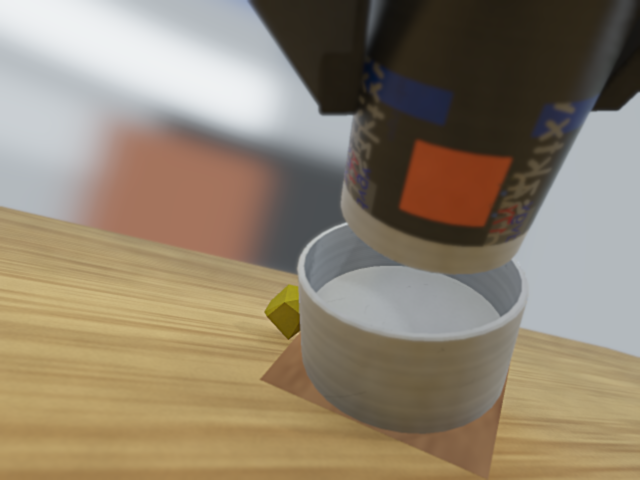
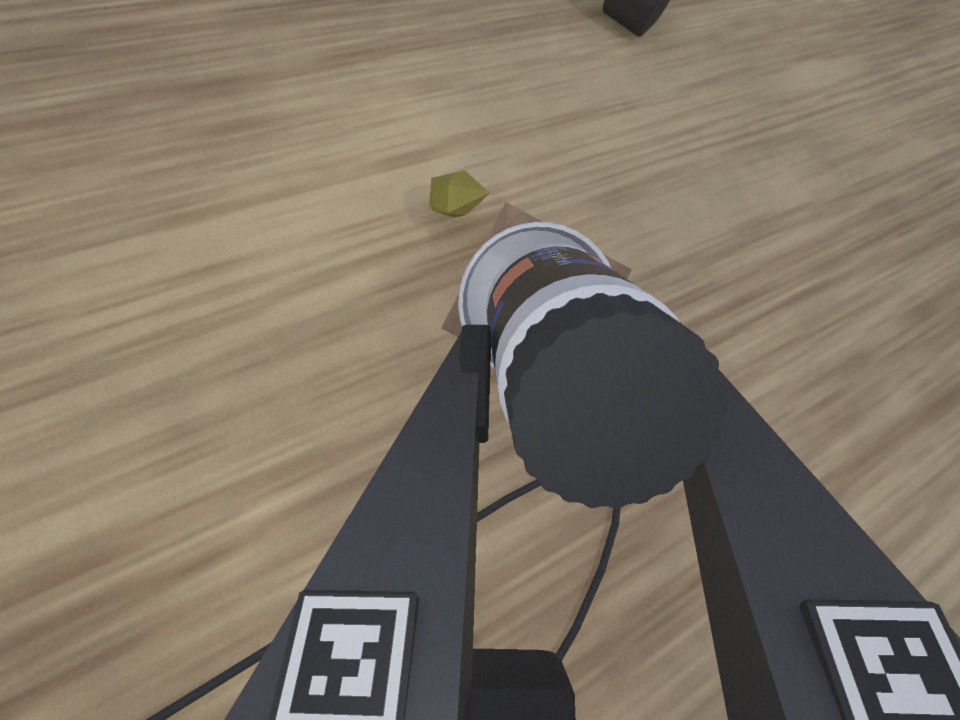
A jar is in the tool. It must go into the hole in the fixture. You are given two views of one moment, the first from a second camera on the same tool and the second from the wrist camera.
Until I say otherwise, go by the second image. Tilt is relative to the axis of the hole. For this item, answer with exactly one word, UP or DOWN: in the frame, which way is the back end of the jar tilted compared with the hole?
DOWN

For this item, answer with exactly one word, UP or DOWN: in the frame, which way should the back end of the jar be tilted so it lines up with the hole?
UP

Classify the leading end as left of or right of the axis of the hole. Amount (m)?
0.0028 m right

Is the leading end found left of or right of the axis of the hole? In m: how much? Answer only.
0.0028 m right

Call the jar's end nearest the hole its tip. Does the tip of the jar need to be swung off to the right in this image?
Yes.

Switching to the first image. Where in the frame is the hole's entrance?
(408, 263)

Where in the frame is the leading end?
(427, 219)

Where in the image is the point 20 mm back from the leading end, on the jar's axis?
(455, 126)

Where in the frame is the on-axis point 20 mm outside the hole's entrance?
(417, 174)

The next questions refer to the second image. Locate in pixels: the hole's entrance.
(537, 304)

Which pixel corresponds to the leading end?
(549, 307)

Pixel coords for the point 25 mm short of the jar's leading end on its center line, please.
(567, 335)

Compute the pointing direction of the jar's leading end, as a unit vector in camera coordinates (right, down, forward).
[-0.04, -0.35, 0.94]

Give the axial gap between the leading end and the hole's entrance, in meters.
0.0104

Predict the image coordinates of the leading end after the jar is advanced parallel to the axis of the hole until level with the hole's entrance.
(547, 304)

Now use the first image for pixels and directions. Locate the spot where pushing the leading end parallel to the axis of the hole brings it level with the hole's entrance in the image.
(421, 263)

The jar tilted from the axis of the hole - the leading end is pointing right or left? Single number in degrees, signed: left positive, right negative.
+8

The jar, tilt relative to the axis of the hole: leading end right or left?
Left
